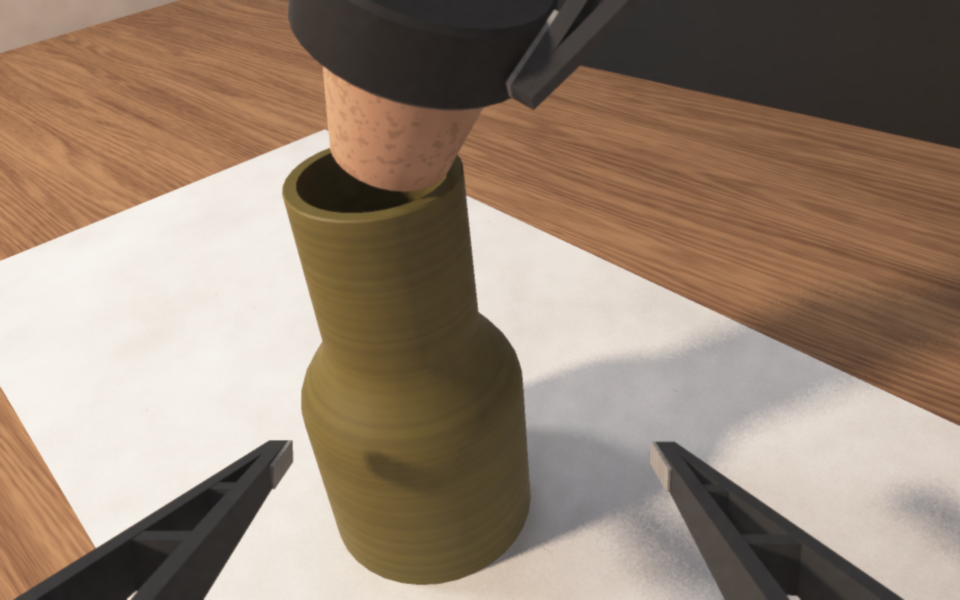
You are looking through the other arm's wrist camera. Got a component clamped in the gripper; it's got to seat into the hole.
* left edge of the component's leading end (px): (329, 145)
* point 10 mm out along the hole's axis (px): (364, 129)
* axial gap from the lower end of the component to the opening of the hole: 6 mm
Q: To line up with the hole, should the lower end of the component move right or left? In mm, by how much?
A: left, 5 mm
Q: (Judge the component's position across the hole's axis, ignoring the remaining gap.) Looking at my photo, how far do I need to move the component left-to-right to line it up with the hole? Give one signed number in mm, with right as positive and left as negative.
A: -5 mm
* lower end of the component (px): (390, 150)
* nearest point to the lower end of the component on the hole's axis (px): (367, 147)
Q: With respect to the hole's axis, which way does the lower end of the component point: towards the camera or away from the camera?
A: away
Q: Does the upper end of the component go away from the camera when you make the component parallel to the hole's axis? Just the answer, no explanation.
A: yes
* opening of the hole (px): (372, 173)
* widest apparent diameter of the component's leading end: 123 px
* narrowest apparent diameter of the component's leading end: 74 px
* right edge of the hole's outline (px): (448, 161)
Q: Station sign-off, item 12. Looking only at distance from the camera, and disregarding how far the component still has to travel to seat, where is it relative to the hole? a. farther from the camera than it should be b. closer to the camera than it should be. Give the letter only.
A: b
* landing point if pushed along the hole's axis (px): (395, 177)
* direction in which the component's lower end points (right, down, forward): [-0.25, 0.64, 0.72]
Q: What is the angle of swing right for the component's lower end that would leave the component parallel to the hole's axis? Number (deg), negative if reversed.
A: 17
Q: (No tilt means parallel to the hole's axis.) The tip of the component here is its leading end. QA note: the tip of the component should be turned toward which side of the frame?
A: Right
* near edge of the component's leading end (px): (393, 190)
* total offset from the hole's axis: 6 mm
